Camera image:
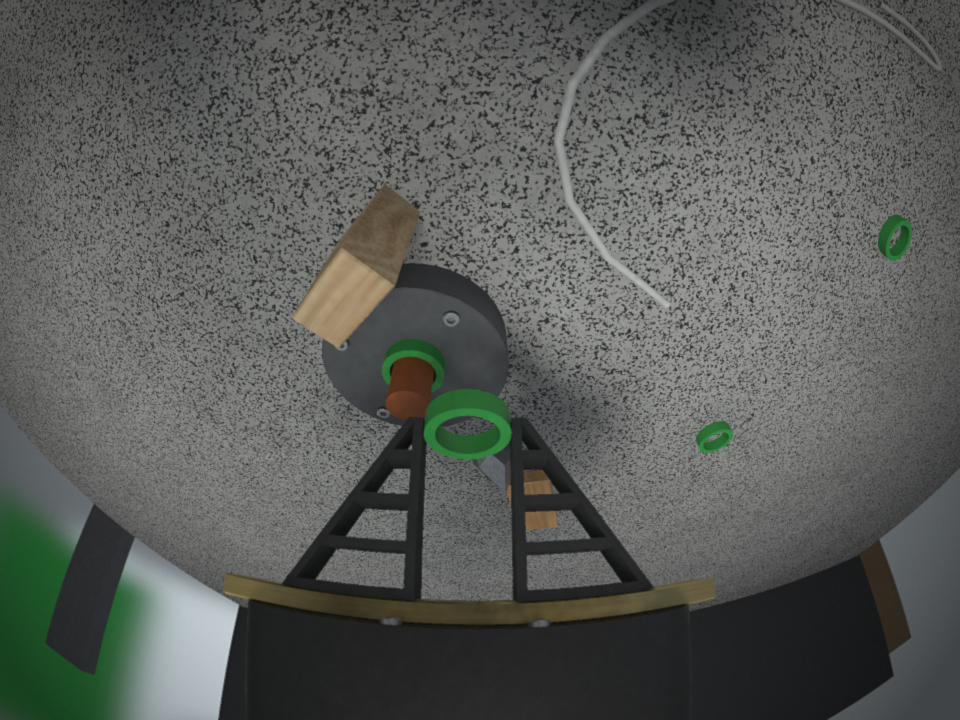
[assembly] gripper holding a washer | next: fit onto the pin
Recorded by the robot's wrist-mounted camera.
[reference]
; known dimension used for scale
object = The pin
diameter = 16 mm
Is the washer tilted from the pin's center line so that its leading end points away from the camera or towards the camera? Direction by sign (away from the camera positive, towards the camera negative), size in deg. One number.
-1
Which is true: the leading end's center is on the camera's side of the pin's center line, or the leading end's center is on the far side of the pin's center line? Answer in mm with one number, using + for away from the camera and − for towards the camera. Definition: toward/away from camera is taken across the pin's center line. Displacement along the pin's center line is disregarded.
-20.5
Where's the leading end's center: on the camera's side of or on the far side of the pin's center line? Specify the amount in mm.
Camera's side, 20.5 mm
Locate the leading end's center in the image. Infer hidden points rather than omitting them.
(467, 416)
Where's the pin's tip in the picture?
(407, 406)
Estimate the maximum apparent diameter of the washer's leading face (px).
84 px
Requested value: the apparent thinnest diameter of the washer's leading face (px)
52 px
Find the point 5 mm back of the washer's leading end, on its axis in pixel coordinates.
(467, 430)
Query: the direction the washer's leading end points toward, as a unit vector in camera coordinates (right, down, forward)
[-0.02, -0.70, 0.71]
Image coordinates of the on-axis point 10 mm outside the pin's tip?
(403, 428)
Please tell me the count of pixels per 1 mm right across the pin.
2.8
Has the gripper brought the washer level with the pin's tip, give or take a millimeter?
No
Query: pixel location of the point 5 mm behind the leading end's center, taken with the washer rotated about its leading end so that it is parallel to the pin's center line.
(467, 430)
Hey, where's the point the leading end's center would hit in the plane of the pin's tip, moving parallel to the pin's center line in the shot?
(468, 370)
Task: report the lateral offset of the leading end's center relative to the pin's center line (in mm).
28.3 mm
